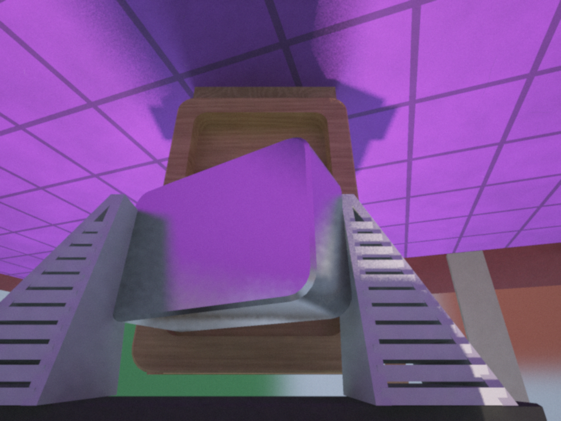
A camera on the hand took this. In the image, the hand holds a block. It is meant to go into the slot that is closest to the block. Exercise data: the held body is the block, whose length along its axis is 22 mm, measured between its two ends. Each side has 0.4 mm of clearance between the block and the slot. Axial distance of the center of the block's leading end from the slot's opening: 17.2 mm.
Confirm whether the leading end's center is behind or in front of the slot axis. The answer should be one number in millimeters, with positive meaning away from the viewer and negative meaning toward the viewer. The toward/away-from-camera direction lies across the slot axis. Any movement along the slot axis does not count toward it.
0.3
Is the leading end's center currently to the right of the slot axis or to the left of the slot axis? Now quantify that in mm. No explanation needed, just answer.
0.0 mm
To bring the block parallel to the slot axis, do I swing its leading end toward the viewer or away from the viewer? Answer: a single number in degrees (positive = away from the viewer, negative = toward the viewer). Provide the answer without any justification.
9
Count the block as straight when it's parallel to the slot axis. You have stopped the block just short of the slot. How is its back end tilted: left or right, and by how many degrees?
Left, 29°
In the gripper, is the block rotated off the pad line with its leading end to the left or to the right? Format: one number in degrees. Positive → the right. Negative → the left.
30
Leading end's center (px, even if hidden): (251, 257)
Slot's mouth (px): (255, 275)
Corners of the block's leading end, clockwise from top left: (188, 222), (338, 179), (351, 313), (172, 330)
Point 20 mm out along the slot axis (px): (251, 255)
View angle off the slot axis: 16 deg
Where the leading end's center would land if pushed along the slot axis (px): (255, 274)
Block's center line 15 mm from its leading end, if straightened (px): (247, 238)
